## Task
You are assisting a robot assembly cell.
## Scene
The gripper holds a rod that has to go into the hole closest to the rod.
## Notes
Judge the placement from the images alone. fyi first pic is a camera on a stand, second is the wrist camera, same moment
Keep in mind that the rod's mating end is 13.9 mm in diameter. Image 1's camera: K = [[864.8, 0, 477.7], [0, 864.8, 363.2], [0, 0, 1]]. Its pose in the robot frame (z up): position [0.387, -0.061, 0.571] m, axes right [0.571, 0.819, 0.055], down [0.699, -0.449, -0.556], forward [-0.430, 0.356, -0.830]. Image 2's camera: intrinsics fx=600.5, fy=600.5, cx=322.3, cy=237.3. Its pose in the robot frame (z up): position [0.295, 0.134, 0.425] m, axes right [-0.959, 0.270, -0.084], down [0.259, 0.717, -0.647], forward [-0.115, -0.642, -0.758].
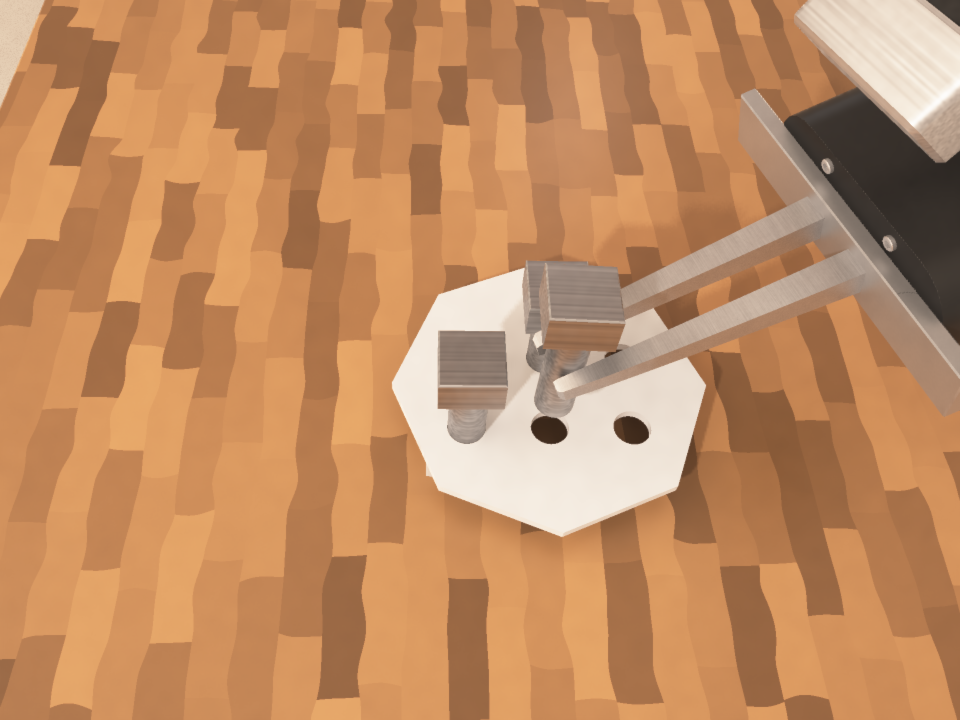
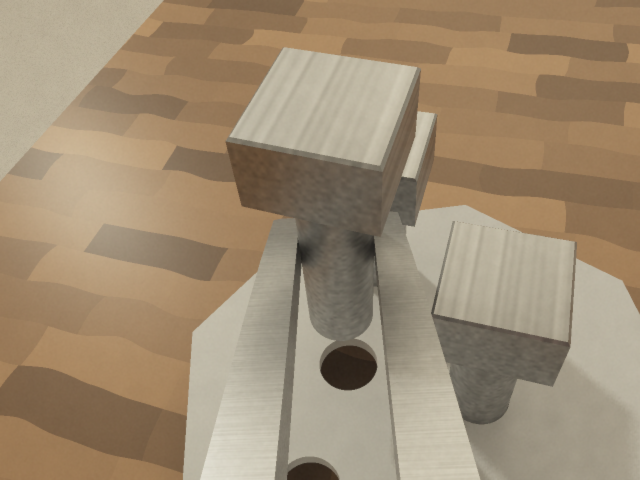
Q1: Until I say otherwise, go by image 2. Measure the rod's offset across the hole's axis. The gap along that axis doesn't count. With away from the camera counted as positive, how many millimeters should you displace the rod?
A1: -1.6 mm
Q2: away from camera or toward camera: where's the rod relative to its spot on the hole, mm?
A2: away from camera, 1.6 mm
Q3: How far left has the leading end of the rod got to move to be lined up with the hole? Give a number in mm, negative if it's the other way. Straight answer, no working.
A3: -0.4
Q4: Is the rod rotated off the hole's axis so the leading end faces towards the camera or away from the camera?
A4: Away
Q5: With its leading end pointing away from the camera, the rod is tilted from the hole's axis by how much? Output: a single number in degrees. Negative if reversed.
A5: 2.5
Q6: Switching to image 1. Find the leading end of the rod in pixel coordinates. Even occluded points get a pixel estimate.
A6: [552, 404]
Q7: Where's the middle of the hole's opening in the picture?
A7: [549, 427]
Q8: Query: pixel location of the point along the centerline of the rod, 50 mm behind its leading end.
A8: [578, 314]
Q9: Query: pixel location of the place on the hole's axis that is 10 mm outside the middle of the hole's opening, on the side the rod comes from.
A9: [553, 413]
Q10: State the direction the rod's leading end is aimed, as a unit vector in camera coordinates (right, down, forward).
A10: [-0.09, 0.59, 0.81]
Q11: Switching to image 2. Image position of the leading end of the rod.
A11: [341, 317]
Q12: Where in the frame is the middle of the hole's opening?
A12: [348, 363]
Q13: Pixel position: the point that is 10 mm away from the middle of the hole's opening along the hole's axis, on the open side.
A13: [346, 342]
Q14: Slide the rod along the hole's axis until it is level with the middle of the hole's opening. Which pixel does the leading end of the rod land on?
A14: [345, 357]
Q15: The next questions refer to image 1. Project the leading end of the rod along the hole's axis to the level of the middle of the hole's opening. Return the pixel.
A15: [546, 429]
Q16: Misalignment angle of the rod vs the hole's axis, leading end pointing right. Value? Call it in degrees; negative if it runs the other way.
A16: -1.2
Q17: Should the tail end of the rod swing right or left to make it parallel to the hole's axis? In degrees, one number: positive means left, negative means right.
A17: 1.2
